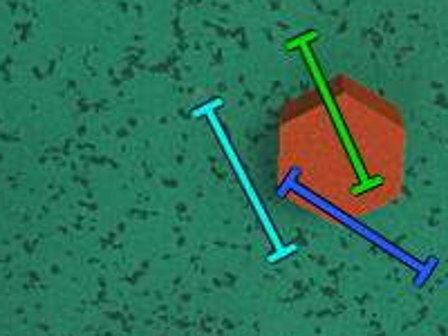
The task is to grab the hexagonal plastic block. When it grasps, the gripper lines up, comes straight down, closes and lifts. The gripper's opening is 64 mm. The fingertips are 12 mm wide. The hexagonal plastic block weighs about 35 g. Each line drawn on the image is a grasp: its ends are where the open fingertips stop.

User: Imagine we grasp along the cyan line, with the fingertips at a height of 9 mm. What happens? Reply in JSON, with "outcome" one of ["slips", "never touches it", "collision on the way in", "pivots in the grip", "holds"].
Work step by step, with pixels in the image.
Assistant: Open fingertips: (207, 107) and (282, 253)
Way in: clear.
Between the pads: nothing. They close 7 mm to the side of it.
Answer: {"outcome": "never touches it"}
